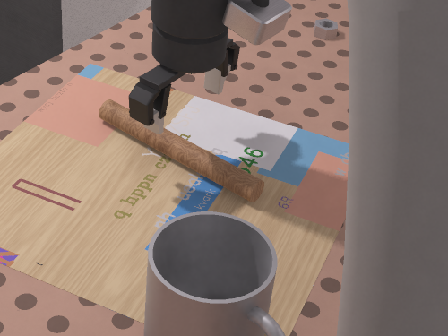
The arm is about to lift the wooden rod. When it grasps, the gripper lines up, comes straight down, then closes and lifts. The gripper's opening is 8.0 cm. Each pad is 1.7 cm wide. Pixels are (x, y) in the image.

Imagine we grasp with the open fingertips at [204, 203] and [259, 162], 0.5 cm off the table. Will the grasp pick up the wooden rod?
Yes.
